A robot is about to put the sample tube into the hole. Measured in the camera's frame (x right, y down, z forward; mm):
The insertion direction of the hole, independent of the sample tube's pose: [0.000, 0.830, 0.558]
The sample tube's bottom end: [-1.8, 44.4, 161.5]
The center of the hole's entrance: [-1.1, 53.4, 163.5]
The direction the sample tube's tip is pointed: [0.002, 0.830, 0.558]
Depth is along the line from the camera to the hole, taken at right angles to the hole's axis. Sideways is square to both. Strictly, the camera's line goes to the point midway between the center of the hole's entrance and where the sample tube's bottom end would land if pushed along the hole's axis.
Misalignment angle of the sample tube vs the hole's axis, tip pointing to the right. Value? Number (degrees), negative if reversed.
0

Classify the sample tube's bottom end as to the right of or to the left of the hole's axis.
left

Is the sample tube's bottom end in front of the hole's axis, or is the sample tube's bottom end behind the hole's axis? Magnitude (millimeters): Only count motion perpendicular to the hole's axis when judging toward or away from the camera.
3.4 mm behind
